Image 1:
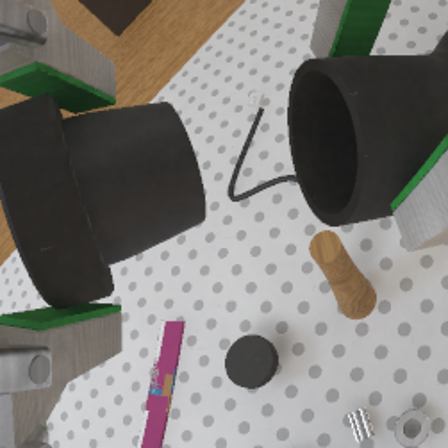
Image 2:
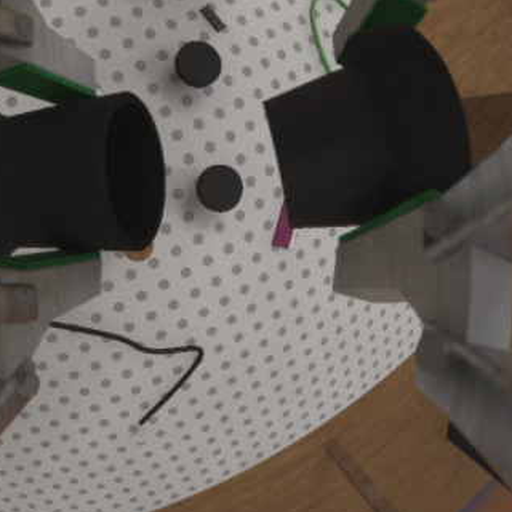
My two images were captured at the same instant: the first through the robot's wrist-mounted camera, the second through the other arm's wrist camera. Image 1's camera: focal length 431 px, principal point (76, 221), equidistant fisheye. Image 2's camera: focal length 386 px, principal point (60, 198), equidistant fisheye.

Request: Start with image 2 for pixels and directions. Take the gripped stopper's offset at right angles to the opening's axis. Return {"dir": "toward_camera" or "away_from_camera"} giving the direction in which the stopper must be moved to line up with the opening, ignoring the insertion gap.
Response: {"dir": "toward_camera"}

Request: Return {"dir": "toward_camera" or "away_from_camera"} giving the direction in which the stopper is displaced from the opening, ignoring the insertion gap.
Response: {"dir": "away_from_camera"}

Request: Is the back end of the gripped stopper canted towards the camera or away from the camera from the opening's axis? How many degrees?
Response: away, 3°

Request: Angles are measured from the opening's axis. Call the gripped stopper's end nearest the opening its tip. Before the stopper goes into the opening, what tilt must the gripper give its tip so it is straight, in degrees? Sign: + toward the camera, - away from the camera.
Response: -3°

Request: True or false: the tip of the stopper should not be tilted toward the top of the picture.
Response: False

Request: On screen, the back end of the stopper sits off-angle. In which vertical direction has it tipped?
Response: Up

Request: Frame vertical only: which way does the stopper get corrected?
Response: Toward the top

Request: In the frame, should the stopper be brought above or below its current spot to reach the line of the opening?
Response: Above
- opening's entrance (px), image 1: (320, 143)
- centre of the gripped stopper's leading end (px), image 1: (183, 162)
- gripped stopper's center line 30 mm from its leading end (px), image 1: (44, 205)
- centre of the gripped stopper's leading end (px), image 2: (277, 164)
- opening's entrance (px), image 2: (138, 170)
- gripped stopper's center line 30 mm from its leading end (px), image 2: (410, 134)
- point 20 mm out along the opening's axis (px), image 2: (225, 163)
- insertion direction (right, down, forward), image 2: [-0.81, 0.04, 0.58]
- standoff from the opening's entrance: 30.8 mm
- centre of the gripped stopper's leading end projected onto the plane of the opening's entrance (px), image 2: (141, 174)
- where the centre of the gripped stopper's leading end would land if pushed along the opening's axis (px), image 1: (317, 144)
